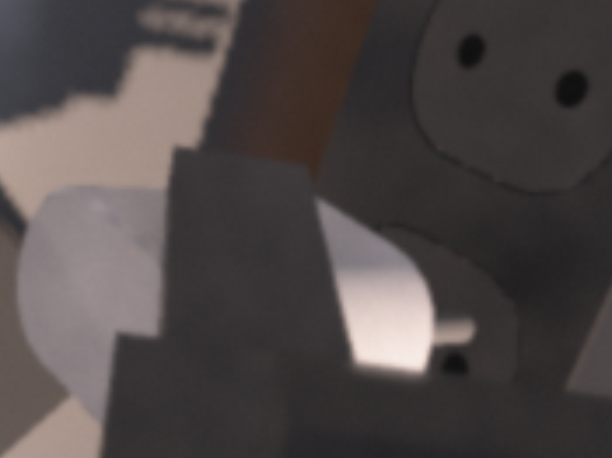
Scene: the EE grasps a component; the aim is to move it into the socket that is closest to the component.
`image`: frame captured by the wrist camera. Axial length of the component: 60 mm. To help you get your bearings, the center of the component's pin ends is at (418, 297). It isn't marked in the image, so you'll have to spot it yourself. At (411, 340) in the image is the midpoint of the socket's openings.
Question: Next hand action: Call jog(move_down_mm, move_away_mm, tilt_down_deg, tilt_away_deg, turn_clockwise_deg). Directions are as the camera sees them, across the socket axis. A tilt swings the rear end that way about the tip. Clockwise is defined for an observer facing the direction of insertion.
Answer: jog(6.8, 3.0, -3, 0, -2)
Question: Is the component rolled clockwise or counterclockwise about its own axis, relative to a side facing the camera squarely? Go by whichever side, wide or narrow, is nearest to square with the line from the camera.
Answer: Clockwise
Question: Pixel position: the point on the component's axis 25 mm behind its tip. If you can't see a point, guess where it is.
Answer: (303, 302)
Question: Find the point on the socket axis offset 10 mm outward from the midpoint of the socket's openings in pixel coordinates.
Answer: (368, 340)
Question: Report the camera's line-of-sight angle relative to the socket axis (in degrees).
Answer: 40
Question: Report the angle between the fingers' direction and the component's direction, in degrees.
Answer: 55
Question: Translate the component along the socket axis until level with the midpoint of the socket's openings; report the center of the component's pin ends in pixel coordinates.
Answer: (427, 297)
